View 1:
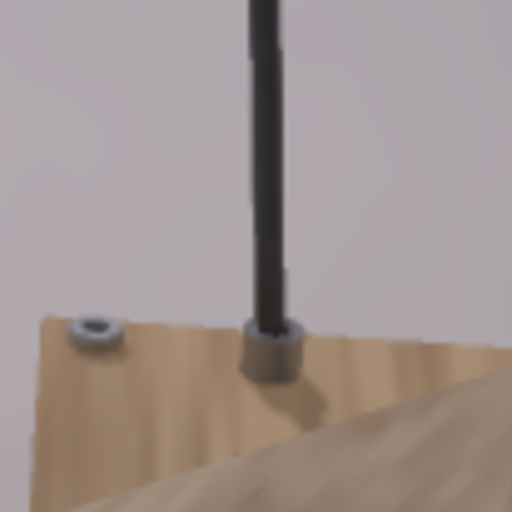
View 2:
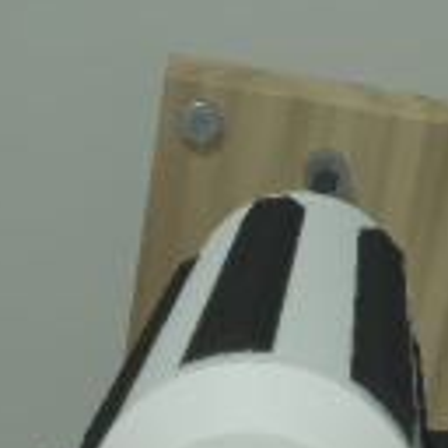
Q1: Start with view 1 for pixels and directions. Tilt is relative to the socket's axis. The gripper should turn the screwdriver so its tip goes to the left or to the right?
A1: So the tip goes to the left.
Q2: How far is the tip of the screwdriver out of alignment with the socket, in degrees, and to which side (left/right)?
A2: 6 degrees, right
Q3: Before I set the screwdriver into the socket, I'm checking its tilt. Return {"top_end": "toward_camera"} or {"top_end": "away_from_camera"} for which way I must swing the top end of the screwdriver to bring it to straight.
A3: {"top_end": "toward_camera"}
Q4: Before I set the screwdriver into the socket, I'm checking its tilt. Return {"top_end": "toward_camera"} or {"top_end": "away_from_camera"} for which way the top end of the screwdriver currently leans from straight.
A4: {"top_end": "away_from_camera"}
